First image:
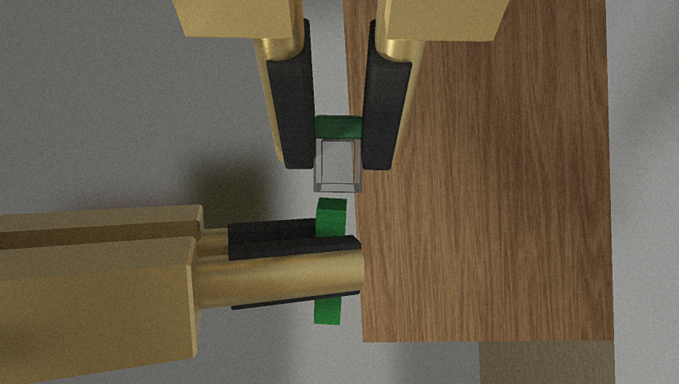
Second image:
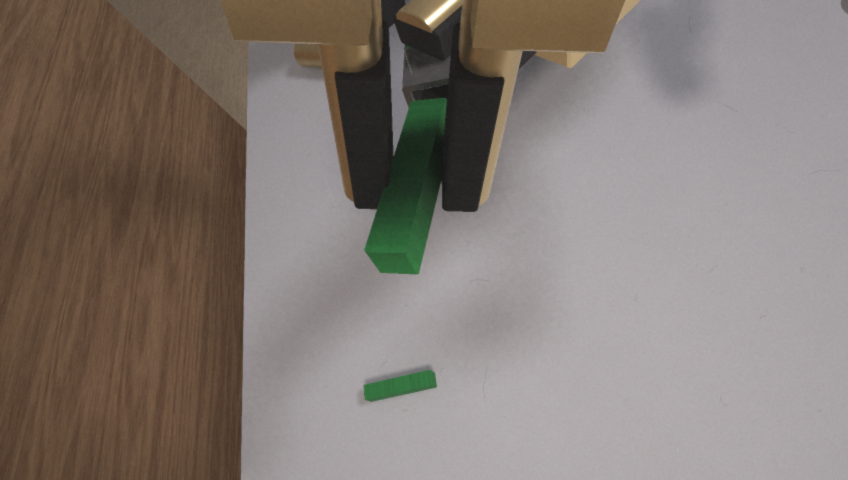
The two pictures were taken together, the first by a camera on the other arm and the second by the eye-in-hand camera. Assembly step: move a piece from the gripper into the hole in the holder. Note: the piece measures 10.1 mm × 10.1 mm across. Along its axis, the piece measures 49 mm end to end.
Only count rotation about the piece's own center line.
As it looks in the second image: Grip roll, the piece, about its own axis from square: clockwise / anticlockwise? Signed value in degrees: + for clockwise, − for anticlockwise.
-19
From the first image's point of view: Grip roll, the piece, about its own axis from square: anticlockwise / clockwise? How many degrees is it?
19° clockwise
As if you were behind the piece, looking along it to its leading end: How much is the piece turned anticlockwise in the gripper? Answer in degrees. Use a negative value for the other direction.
19
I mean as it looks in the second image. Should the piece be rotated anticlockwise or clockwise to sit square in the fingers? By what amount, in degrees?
19° clockwise
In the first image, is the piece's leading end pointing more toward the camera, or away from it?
Toward
